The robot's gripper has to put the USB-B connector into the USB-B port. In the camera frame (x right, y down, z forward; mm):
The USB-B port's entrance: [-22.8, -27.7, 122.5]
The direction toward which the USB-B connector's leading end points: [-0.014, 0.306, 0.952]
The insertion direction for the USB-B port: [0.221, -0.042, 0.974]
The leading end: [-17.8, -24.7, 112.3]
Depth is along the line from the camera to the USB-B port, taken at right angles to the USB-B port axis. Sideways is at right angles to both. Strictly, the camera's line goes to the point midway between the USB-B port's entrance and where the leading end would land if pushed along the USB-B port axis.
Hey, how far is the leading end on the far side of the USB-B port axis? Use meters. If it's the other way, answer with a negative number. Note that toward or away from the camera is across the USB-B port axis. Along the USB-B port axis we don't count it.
-0.0076

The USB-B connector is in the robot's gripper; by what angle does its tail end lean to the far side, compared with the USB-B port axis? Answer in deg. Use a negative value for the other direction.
-3

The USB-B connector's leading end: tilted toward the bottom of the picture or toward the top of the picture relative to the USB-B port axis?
down
